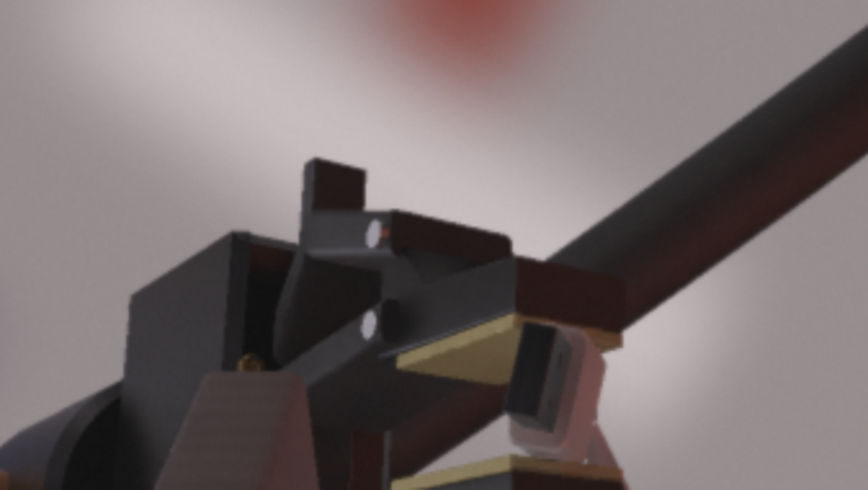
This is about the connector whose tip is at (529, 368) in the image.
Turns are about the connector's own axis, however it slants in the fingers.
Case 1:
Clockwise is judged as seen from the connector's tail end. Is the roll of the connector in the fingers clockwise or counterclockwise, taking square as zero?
counterclockwise
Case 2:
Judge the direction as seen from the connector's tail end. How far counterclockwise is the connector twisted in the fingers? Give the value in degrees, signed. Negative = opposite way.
12
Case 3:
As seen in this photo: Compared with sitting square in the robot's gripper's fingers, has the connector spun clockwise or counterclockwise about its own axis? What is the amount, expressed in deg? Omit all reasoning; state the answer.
12° clockwise
